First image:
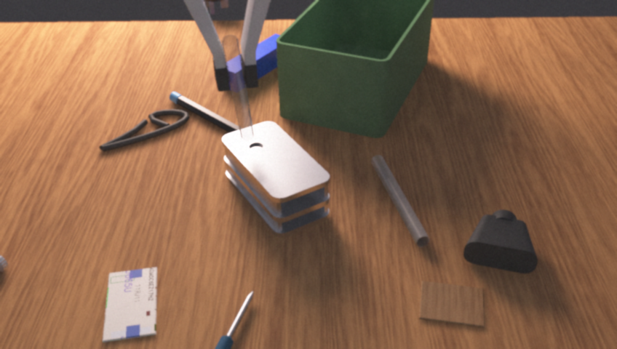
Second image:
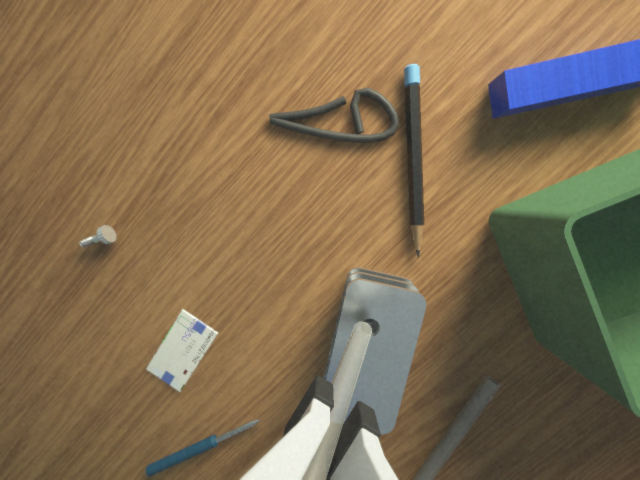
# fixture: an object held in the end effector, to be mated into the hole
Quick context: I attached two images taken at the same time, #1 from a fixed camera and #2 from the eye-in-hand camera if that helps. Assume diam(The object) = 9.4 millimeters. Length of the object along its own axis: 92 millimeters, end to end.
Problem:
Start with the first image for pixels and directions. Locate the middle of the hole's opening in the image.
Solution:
(256, 146)
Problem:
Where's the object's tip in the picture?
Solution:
(247, 135)
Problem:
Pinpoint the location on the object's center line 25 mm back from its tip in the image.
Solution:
(243, 113)
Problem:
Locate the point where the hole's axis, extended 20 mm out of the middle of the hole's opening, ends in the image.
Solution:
(254, 122)
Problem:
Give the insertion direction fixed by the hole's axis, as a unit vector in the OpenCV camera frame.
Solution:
[0.01, 0.79, 0.62]
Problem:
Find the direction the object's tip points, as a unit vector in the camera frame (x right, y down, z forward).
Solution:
[0.02, 0.52, 0.85]
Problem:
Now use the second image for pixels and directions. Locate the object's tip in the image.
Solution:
(363, 329)
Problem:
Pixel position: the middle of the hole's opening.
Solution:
(370, 327)
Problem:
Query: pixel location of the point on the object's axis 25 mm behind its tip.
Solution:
(350, 363)
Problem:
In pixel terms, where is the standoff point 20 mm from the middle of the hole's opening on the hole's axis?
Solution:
(373, 344)
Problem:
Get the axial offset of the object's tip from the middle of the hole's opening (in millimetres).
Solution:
9.7
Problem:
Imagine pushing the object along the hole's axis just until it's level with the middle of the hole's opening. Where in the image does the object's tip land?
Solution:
(362, 322)
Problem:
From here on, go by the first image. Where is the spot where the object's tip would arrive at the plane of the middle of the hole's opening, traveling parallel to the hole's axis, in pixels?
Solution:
(248, 147)
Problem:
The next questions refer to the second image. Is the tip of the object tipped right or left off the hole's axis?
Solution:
Right
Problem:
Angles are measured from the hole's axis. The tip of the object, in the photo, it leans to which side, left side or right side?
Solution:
right
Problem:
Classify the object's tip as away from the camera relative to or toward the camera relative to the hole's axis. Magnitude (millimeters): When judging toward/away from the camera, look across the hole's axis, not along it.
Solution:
3.6 mm toward
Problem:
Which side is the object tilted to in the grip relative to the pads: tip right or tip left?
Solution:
Right
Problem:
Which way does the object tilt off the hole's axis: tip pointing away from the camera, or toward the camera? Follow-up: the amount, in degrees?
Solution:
12 degrees toward
